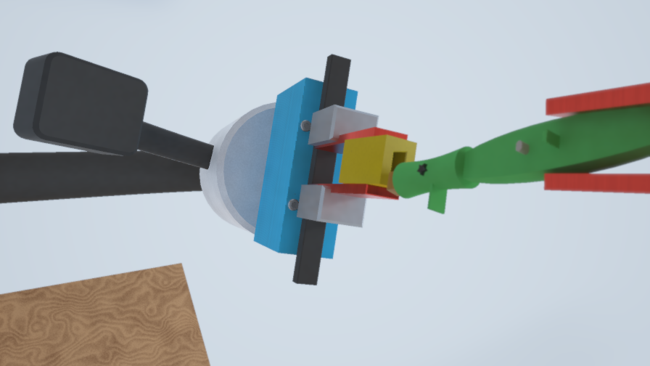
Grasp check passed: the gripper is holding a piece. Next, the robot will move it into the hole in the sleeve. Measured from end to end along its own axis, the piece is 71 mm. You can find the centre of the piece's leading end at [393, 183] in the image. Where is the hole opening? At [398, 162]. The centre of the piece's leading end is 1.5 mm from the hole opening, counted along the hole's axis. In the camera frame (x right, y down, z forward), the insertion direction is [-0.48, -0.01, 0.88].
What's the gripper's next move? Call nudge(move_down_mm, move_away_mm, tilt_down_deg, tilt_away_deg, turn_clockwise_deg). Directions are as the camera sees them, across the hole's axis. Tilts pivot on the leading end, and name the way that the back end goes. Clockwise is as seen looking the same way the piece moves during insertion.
nudge(-6.1, 3.3, 9, -2, -7)
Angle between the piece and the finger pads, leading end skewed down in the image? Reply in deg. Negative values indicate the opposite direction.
9
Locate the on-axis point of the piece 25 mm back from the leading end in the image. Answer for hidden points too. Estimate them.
[456, 170]
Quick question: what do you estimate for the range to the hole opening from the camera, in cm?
14.2 cm
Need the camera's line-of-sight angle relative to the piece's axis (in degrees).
40
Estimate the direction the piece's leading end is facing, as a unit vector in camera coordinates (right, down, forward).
[-0.51, 0.13, 0.85]
